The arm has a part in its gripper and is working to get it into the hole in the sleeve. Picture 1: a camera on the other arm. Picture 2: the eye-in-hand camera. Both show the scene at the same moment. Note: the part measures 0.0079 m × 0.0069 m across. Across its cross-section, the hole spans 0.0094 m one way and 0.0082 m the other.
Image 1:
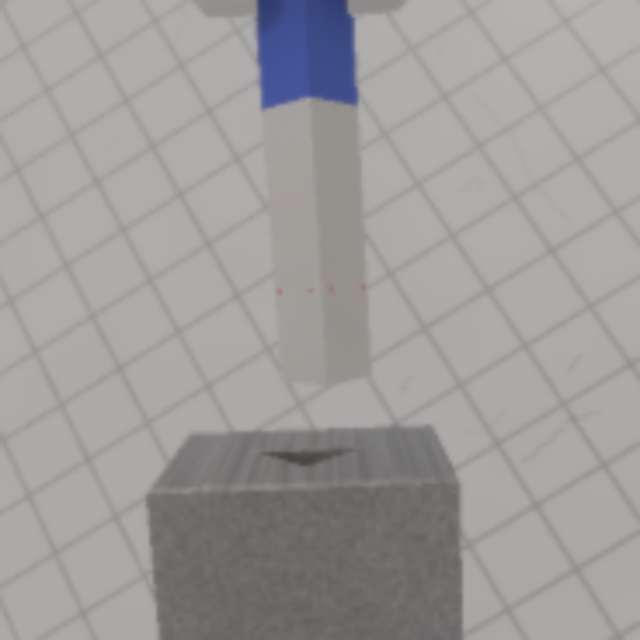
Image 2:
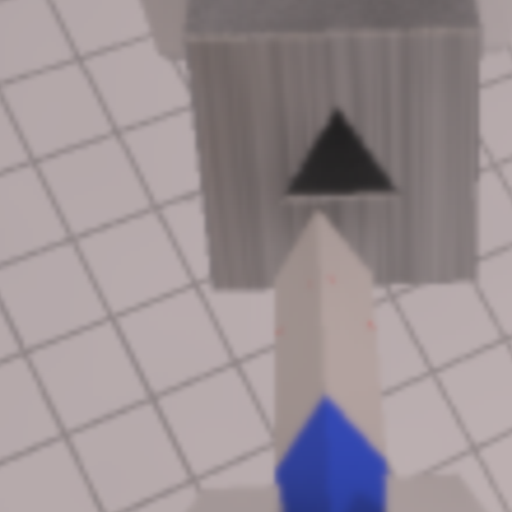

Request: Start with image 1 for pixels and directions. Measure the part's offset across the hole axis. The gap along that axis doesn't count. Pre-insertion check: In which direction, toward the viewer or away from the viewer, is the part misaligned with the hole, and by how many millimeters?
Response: Away from the viewer, 5 mm
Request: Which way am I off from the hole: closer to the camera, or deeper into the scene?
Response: Deeper into the scene.
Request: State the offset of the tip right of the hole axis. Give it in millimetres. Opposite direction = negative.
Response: 2
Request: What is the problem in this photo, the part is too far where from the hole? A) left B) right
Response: B
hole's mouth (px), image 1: (307, 452)
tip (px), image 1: (326, 380)
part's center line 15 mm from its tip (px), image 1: (315, 195)
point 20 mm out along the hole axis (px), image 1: (295, 197)
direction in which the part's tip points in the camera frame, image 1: [0.05, 0.96, 0.27]
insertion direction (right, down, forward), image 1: [0.03, 0.96, 0.29]
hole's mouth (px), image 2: (339, 169)
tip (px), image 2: (321, 254)
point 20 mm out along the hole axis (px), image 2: (344, 319)
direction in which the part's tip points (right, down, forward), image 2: [-0.09, -0.64, 0.76]
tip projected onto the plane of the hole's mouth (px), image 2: (320, 218)
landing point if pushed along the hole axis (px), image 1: (329, 441)
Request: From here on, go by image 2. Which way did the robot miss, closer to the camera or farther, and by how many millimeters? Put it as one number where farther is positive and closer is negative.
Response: +5 mm
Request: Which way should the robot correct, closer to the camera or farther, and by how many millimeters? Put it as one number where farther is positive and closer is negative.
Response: -5 mm
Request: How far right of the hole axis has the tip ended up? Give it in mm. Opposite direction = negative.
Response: -2
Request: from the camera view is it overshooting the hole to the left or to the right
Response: to the left
